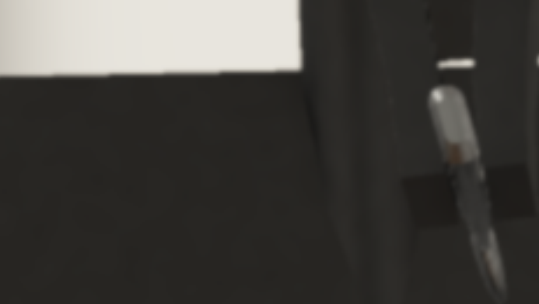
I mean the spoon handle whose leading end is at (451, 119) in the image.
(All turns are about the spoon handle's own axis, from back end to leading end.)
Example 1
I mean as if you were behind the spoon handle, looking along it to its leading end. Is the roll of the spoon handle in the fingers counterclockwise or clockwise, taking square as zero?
Clockwise
